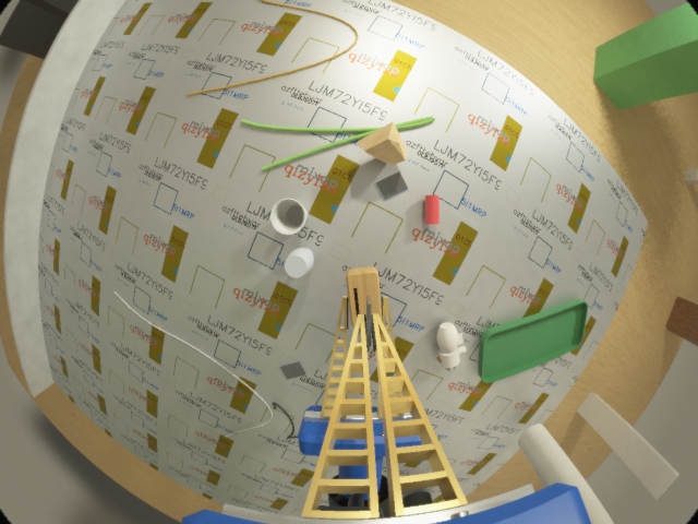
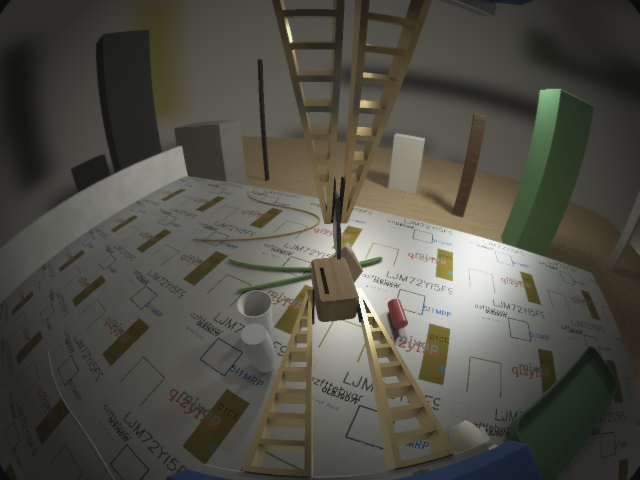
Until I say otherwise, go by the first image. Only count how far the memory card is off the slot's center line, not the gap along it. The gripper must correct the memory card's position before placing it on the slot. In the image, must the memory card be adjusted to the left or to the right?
To the left
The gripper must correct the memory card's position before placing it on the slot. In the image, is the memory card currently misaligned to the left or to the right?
To the right
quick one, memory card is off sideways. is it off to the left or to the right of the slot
to the right
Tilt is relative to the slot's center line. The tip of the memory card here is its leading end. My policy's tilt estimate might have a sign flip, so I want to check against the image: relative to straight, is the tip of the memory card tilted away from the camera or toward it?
The tip is tilted away from the camera.
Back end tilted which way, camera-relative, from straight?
Toward the camera.
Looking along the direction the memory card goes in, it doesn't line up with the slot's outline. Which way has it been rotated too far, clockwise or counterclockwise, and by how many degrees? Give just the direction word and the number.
clockwise 5.6
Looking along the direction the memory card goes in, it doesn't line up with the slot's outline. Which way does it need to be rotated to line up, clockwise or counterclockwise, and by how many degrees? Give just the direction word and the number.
counterclockwise 5.6
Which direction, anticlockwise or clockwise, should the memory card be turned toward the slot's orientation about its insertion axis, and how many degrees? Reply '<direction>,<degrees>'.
anticlockwise,5.6
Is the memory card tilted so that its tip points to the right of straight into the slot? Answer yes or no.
yes
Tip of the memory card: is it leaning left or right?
Right.
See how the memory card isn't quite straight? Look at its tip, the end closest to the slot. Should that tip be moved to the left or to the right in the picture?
Left
